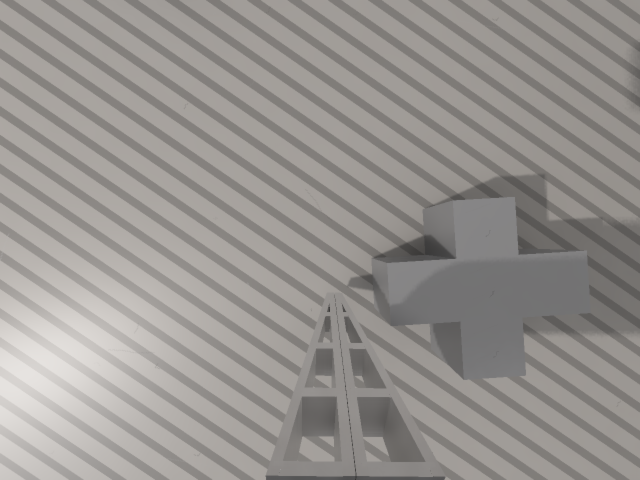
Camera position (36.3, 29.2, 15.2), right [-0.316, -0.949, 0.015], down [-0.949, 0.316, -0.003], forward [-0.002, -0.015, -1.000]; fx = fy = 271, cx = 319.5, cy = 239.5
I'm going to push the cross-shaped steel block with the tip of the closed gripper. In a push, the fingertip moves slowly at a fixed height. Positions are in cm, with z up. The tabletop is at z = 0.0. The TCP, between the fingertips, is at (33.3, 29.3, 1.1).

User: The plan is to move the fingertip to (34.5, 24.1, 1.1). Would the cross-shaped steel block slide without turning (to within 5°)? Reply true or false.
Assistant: false
